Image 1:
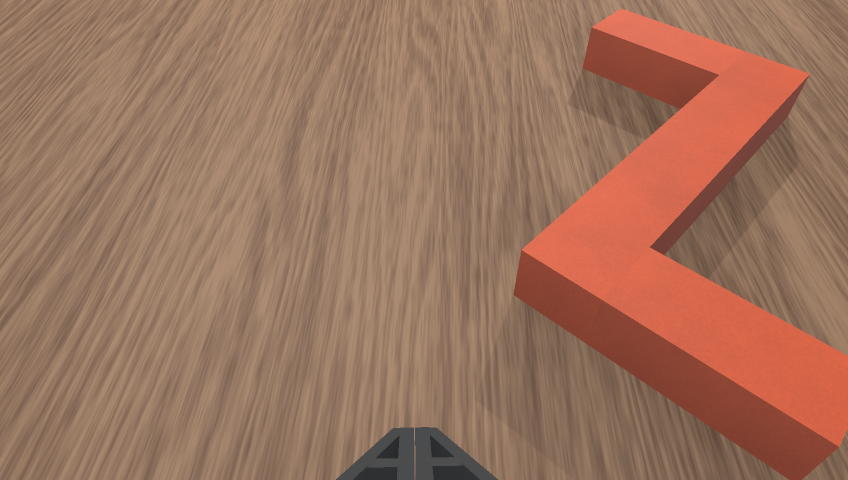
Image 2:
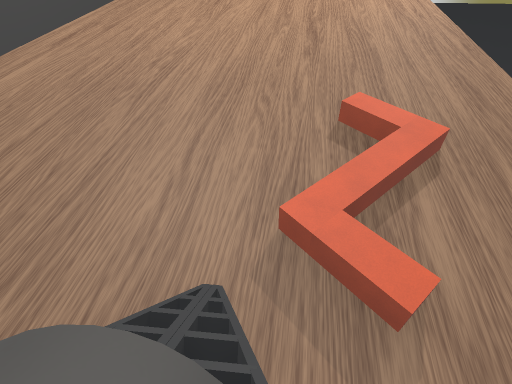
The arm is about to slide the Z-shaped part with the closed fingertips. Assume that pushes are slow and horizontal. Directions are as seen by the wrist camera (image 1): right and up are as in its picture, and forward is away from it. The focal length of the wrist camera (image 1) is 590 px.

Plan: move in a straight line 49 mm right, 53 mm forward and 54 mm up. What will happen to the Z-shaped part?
It slides, and turns clockwise by about 5° (seen from above).
